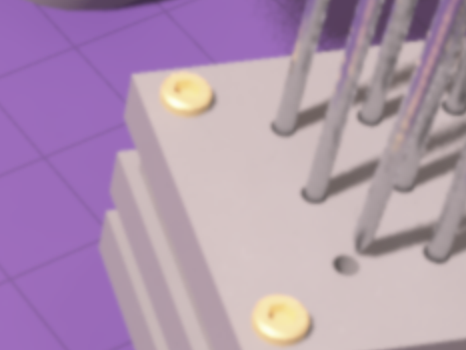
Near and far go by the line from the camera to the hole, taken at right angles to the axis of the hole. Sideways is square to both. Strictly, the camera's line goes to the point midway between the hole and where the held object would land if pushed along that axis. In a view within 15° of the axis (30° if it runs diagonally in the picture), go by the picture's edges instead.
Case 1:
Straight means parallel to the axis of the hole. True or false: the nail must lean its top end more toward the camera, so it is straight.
False
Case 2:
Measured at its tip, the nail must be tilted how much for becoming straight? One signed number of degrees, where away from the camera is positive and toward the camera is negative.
-5°
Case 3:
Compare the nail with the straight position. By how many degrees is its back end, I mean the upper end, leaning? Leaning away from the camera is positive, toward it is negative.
-5°
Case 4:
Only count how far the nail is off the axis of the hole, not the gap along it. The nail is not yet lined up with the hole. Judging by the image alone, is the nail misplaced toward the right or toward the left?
Toward the right
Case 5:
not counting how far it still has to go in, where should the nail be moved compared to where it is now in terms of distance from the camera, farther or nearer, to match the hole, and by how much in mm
nearer, 2.3 mm
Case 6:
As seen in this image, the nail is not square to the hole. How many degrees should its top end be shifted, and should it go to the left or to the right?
2 degrees, to the left
